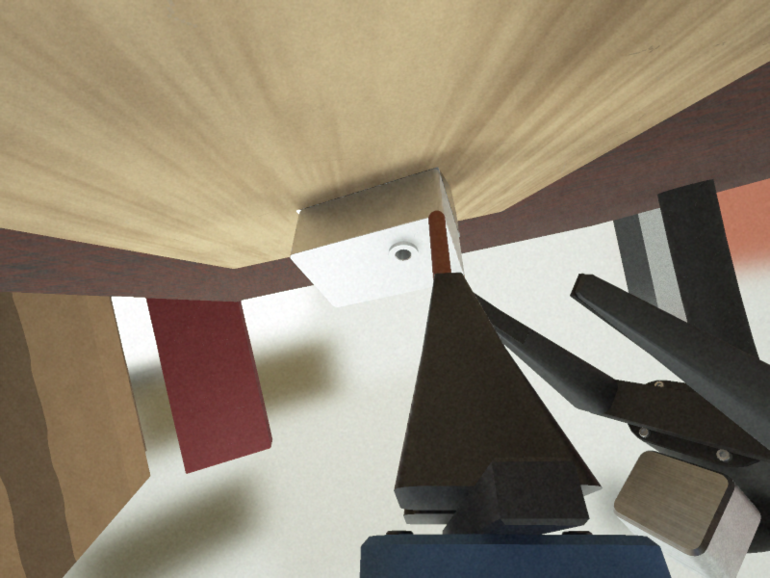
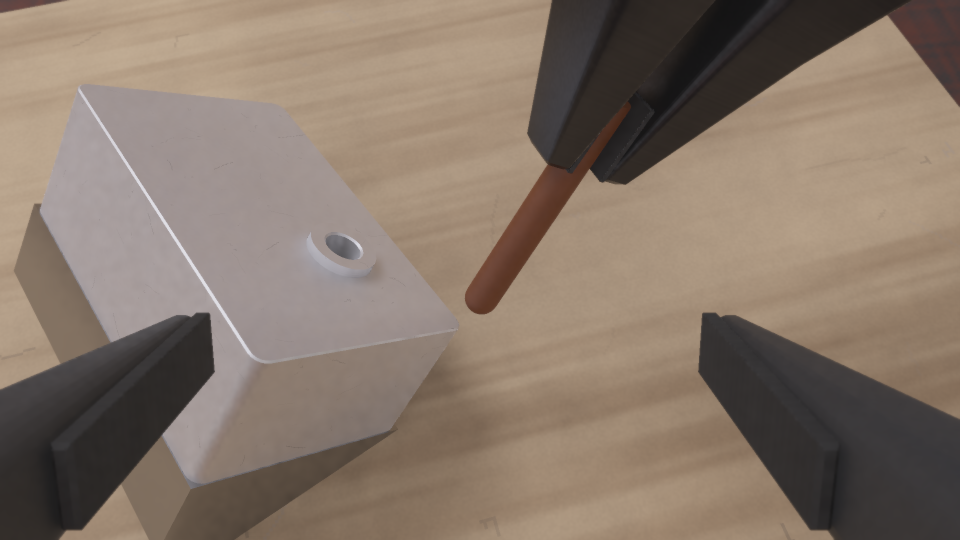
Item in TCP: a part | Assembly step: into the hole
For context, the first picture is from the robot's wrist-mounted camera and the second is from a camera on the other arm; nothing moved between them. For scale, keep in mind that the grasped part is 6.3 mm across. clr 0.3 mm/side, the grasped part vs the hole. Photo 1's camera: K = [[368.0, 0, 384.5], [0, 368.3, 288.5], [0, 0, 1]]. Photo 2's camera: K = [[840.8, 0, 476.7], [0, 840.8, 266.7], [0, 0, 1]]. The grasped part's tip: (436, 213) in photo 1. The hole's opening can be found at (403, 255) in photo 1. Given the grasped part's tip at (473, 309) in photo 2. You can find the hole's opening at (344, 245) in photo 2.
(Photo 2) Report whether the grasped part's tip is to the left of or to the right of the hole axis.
right
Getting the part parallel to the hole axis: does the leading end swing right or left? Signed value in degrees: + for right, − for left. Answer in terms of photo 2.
-1
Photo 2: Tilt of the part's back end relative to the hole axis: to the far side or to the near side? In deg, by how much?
0°
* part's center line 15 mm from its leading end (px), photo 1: (439, 242)
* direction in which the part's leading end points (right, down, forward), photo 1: [0.01, -0.81, 0.58]
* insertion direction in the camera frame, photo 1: [0.01, -0.81, 0.59]
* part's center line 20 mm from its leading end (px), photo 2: (528, 227)
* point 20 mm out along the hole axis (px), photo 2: (392, 156)
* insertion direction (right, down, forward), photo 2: [-0.49, 0.74, 0.47]
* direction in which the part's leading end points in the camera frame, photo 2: [-0.48, 0.74, 0.48]
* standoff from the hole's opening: 0.2 mm
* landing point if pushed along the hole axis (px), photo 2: (473, 310)
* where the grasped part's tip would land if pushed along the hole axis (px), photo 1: (436, 212)
